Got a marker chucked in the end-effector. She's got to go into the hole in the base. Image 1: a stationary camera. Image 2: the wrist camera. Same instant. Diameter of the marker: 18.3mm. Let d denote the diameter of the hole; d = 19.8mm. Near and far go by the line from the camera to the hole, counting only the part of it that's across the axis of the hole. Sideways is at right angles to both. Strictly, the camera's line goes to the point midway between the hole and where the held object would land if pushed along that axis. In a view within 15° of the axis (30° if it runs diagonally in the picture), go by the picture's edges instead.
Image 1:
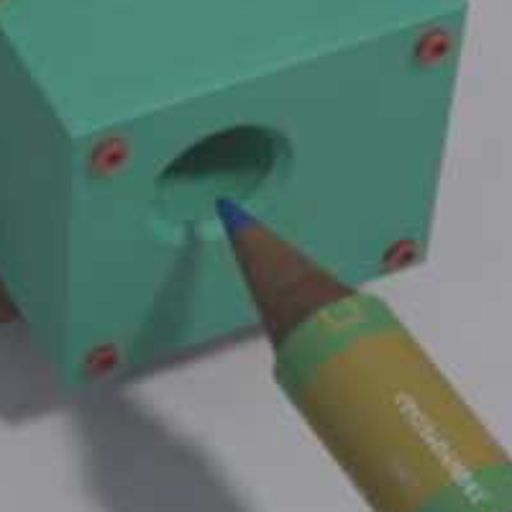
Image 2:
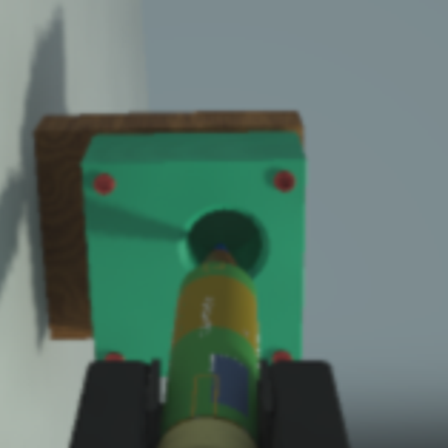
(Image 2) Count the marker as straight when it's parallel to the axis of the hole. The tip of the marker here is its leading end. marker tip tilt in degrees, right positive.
2
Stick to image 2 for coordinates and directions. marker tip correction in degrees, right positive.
-2
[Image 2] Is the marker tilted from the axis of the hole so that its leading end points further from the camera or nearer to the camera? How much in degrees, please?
nearer, 4°
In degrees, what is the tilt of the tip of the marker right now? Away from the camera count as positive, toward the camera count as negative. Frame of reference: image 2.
-4°
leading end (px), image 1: [220, 200]
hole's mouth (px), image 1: [219, 185]
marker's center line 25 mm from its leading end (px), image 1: [318, 327]
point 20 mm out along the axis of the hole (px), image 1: [289, 285]
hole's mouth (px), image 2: [224, 247]
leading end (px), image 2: [220, 247]
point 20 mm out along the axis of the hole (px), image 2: [225, 277]
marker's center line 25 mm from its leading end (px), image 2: [217, 291]
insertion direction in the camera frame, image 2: [0.00, -0.43, 0.90]
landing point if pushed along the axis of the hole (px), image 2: [220, 244]
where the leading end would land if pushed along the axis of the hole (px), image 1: [213, 191]
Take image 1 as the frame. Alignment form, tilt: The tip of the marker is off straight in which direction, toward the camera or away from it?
The tip is off straight by 4° toward the camera.
